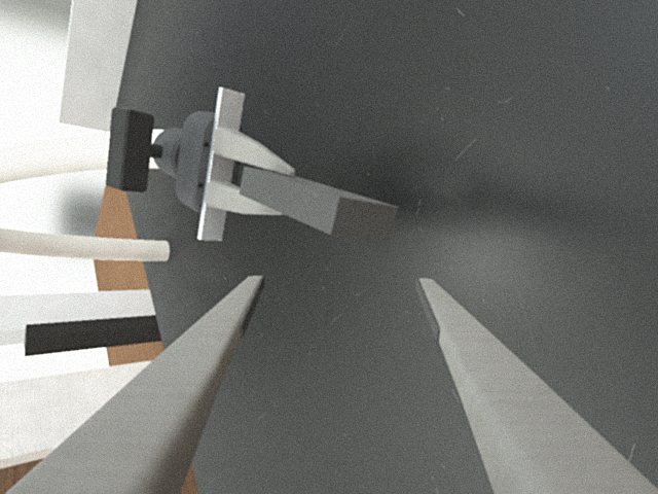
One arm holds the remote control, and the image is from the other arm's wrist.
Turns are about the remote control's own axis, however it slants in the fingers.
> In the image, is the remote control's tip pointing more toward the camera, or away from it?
toward
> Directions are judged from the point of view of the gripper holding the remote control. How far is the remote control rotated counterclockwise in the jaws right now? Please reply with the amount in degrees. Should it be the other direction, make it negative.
2
